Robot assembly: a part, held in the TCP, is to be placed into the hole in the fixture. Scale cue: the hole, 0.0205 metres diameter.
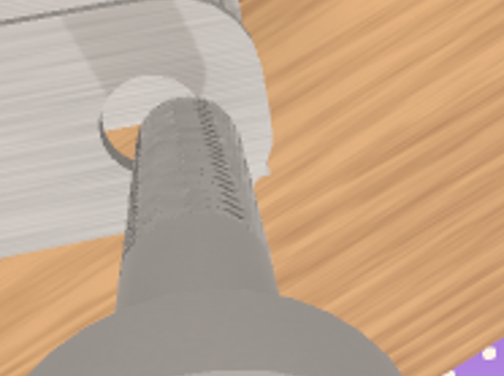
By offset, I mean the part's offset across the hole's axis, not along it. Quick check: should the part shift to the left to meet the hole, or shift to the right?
It should shift to the left.
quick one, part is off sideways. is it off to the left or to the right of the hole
to the right
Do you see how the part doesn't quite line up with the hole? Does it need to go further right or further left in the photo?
It needs to go further left.
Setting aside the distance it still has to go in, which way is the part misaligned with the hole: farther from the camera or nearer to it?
Farther
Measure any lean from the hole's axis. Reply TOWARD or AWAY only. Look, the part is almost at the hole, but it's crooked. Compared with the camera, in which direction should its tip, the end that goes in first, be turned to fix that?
TOWARD
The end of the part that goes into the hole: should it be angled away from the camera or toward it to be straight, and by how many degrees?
Toward the camera, 2°
